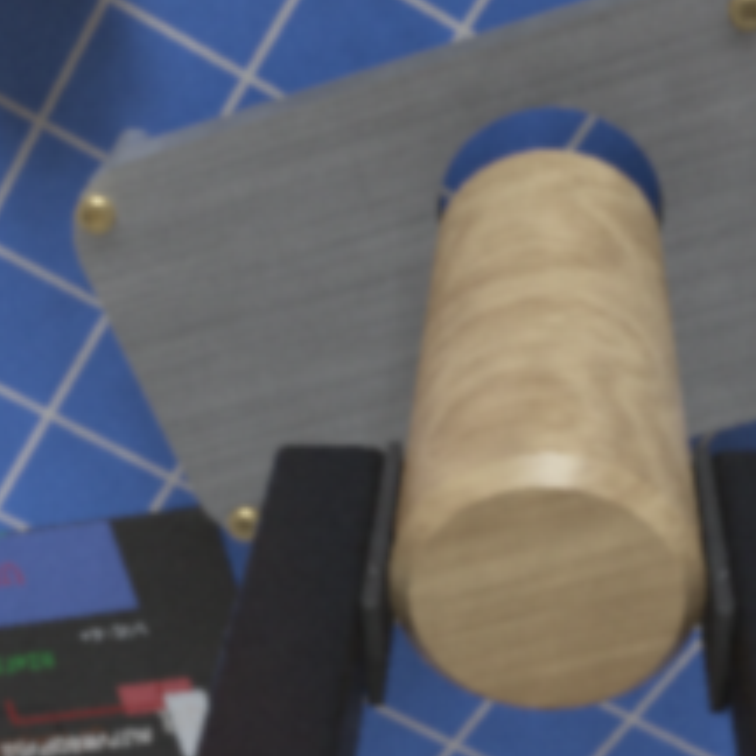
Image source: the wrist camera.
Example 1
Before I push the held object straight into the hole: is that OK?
Yes. It's lined up and straight, so slide it straight in.
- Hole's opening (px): [550, 213]
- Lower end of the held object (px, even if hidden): [548, 248]
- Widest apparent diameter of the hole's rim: 226 px
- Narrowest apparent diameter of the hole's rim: 204 px
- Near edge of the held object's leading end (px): [547, 159]
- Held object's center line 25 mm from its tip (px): [547, 343]
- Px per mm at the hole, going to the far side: 6.9
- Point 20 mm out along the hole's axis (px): [550, 281]
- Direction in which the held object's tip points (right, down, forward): [0.06, -0.46, 0.88]
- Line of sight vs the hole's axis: 24 degrees
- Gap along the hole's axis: 9.9 mm
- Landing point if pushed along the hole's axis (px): [548, 215]
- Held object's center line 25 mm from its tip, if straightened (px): [548, 343]
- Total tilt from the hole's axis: 0 degrees
